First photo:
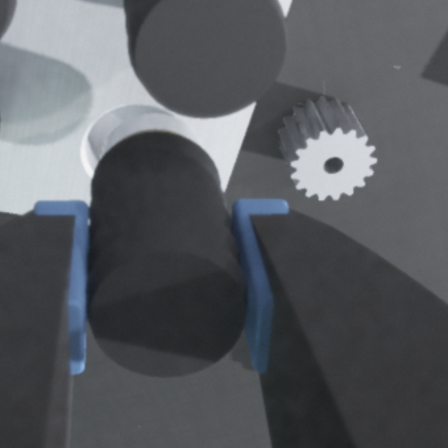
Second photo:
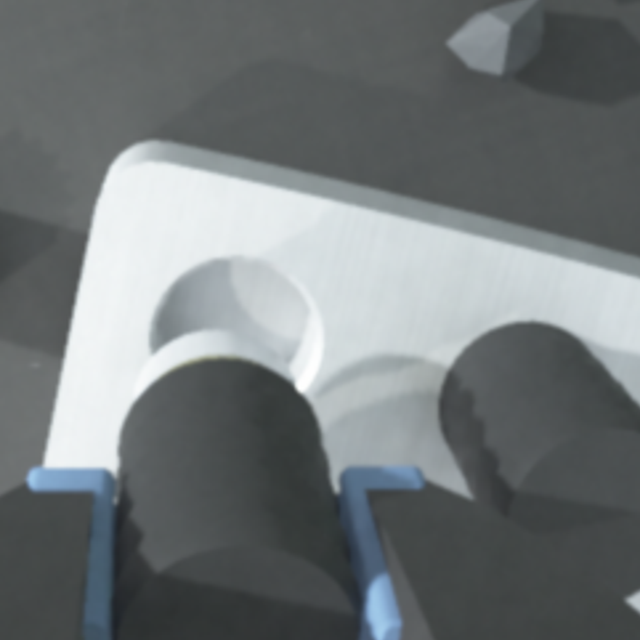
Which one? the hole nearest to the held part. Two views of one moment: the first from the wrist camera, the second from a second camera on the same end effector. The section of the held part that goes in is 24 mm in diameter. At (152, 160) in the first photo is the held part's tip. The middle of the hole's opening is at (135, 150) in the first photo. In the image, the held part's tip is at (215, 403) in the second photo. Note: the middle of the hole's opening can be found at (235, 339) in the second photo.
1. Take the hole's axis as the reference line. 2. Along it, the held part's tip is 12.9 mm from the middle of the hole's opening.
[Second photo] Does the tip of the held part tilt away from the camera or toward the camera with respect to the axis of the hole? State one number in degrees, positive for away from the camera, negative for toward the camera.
-6
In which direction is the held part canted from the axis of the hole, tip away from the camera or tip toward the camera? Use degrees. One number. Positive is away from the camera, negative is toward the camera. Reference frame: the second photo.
-6
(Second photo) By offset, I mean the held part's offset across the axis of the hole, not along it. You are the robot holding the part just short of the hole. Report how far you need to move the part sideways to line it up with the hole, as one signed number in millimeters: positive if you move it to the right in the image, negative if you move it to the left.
+3.7 mm
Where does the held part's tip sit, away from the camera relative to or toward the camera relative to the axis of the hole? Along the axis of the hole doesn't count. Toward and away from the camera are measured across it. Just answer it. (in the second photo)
away
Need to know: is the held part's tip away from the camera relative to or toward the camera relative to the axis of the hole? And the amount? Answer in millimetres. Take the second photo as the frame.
5.2 mm away
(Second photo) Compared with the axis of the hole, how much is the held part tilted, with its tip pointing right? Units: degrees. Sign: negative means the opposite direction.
-1
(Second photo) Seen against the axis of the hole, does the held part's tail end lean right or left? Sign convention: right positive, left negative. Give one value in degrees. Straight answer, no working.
+1
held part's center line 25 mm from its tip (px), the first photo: (158, 216)
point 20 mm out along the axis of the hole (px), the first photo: (139, 198)
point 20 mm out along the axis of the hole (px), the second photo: (240, 383)
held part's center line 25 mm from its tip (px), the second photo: (224, 491)
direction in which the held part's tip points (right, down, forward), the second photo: [0.00, -0.46, 0.89]
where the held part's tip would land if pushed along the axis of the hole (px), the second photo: (214, 374)
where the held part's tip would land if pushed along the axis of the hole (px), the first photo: (149, 131)
